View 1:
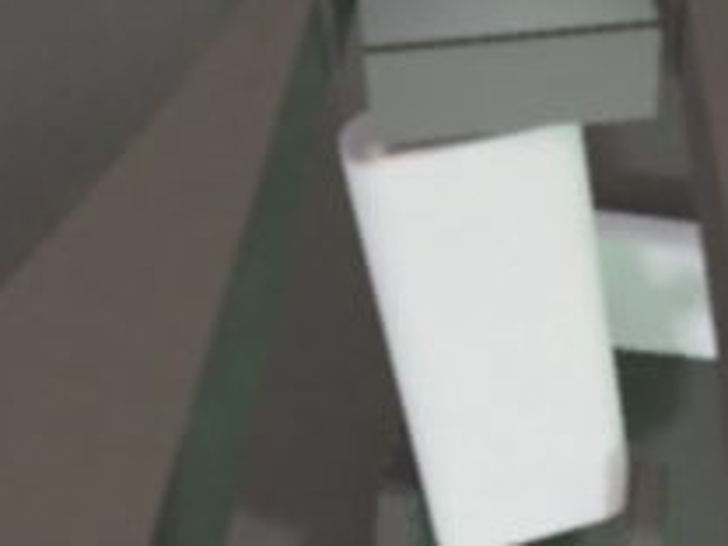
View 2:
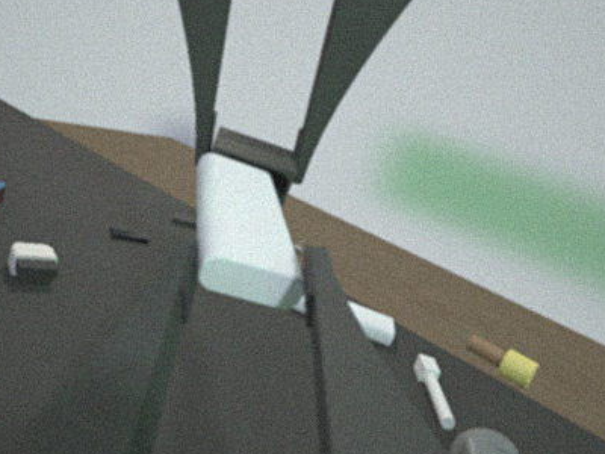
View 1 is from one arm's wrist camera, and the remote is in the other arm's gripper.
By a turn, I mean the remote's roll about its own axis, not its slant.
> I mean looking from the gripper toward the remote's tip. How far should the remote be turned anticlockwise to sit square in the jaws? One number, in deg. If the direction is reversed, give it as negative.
+22

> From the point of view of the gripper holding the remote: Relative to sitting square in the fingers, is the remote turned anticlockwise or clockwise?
Clockwise
